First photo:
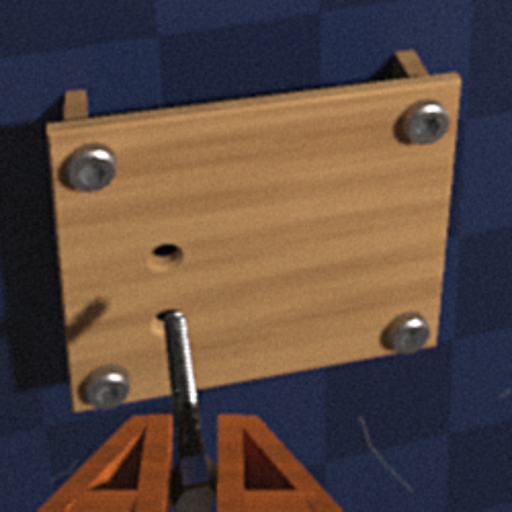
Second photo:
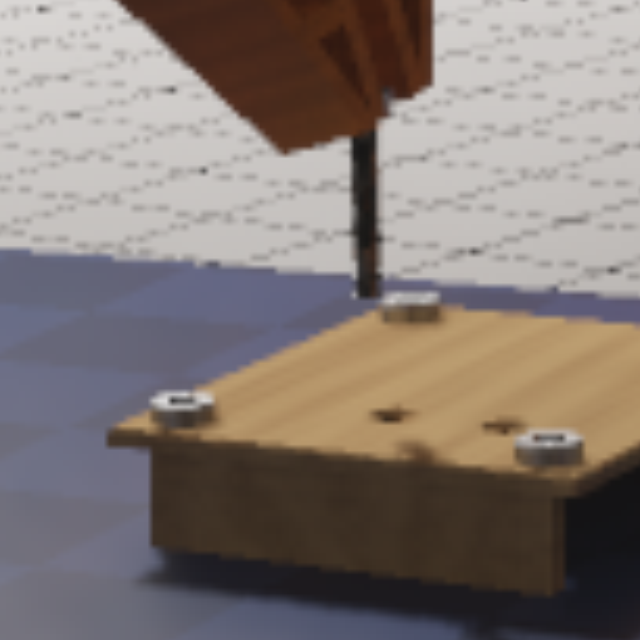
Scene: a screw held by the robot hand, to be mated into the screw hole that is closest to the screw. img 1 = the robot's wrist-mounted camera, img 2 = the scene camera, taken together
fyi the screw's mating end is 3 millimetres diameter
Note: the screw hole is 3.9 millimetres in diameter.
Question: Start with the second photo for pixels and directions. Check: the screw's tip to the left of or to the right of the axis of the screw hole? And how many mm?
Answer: Left, 2 mm
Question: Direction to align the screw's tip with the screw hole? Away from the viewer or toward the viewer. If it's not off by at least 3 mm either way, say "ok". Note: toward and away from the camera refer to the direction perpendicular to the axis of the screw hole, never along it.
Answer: ok
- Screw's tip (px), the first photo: (174, 320)
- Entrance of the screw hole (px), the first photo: (165, 258)
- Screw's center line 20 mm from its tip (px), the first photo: (196, 496)
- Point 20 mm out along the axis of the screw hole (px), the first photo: (182, 401)
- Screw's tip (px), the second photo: (367, 296)
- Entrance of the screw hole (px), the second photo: (393, 415)
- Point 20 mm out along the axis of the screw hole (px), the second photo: (390, 215)
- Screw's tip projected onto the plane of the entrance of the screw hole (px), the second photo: (369, 412)
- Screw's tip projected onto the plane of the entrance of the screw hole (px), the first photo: (165, 243)
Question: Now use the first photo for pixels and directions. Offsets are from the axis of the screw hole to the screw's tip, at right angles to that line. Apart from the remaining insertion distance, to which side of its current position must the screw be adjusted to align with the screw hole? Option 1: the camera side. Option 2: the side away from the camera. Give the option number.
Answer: 2
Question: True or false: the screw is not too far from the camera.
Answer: True
